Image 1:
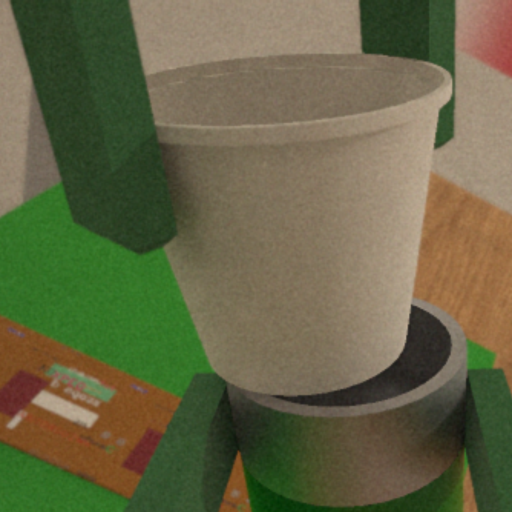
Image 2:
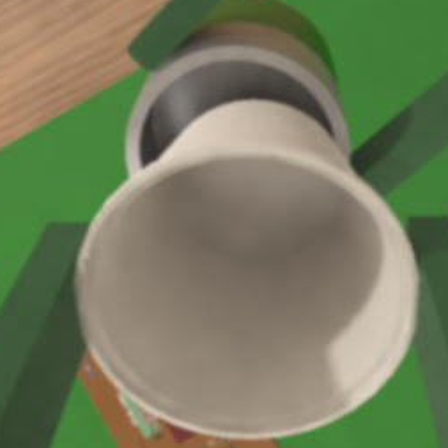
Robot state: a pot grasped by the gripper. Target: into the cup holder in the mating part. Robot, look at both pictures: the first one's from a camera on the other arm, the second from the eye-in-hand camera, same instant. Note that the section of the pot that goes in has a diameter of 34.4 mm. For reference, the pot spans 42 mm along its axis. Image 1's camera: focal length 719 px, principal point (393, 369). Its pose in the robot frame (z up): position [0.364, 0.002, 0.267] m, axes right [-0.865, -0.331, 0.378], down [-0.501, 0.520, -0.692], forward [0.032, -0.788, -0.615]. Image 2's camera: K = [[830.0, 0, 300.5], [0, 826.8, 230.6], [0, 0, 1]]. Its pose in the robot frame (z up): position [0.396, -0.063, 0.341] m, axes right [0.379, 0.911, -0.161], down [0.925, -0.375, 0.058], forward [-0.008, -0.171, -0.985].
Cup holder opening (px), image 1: (345, 344)
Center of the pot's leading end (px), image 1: (307, 339)
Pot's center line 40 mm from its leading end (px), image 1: (280, 100)
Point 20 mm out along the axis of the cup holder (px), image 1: (336, 235)
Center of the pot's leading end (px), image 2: (256, 186)
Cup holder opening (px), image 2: (238, 156)
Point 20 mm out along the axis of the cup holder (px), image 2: (232, 201)
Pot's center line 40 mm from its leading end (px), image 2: (248, 297)
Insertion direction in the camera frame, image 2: [-0.02, -0.45, 0.89]
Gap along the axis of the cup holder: 0.2 mm
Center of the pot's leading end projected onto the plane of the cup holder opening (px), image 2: (256, 186)
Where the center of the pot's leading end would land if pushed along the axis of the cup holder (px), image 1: (307, 340)

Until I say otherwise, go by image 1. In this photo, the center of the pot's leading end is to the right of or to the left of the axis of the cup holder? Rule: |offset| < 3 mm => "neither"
Left

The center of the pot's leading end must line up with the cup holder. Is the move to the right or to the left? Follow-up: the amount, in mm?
Right, 6.4 mm

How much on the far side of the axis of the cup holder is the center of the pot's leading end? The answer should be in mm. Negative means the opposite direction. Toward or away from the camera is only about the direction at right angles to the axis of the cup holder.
2.8

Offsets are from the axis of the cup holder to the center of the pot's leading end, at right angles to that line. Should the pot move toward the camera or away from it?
toward

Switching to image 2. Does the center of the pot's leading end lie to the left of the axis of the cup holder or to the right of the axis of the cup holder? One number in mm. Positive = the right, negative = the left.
3.9

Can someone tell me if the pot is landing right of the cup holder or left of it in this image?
It's landing right of it.
